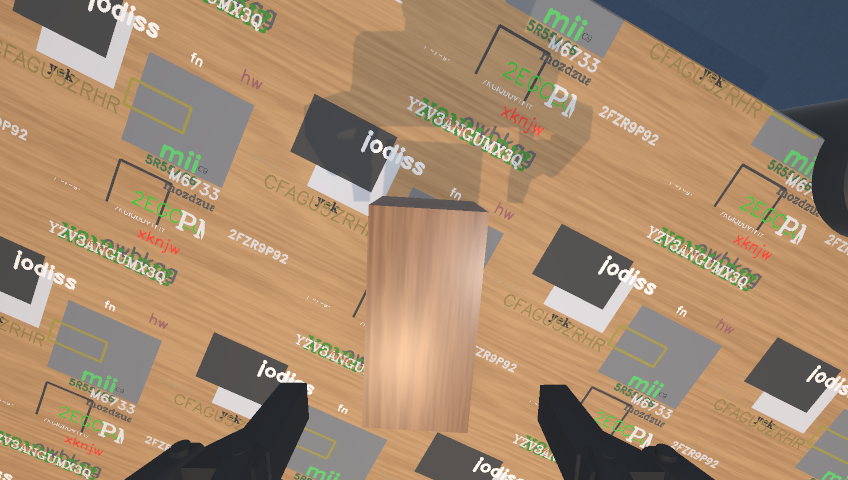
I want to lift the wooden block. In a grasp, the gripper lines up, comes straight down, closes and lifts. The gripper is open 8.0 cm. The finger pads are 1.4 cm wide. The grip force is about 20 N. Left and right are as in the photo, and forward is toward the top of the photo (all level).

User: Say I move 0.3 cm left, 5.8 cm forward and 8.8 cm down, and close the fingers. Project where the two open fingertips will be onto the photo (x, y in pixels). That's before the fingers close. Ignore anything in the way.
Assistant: [347, 205] and [490, 206]

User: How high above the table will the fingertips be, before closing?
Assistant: 2.3 cm

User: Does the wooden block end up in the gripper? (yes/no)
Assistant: yes

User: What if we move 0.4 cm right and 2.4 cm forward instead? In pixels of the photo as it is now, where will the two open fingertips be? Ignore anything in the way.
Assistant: [316, 337] and [555, 339]

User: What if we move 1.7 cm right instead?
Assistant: [357, 400] and [587, 402]
